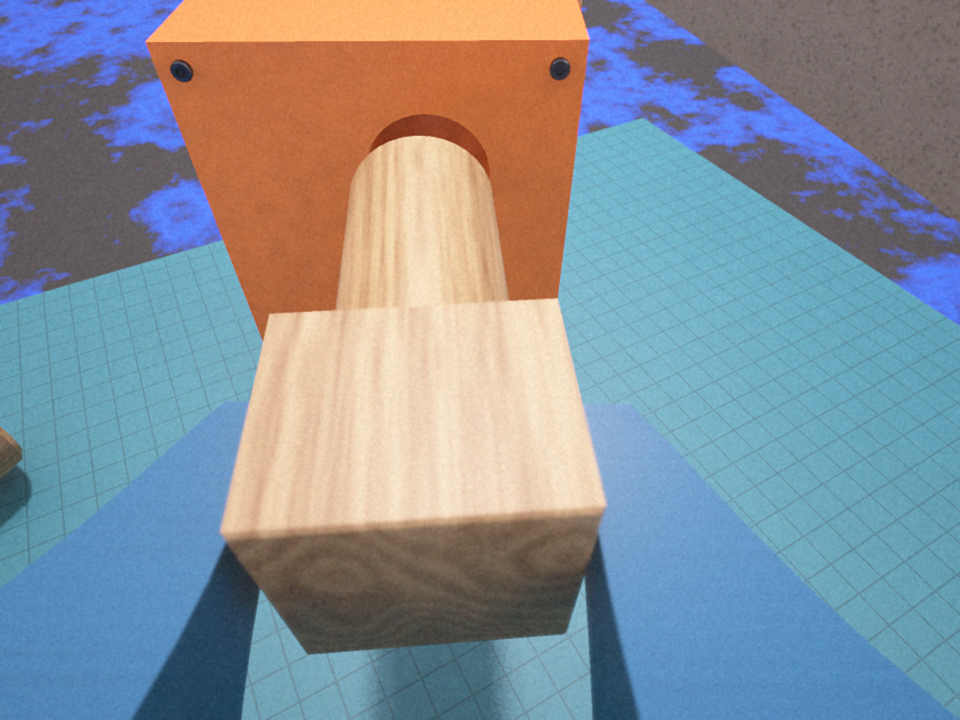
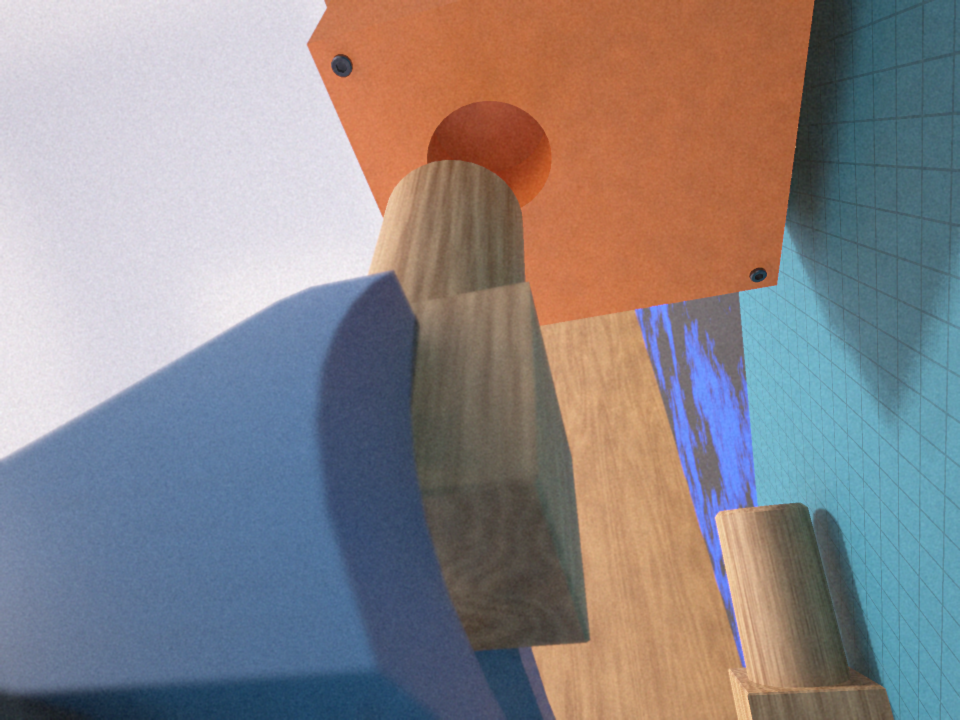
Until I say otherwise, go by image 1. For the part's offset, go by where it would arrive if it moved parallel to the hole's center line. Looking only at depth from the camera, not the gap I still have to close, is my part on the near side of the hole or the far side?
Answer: It's on the near side.
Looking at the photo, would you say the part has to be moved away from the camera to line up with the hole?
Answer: Yes
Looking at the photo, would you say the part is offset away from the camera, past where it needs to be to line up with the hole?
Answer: No
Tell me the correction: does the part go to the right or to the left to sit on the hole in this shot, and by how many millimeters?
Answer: To the right, 0.9 millimeters
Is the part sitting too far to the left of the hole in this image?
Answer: Yes
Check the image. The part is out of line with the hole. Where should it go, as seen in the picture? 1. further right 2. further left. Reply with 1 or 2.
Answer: 1
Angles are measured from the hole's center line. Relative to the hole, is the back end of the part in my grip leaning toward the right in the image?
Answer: Yes
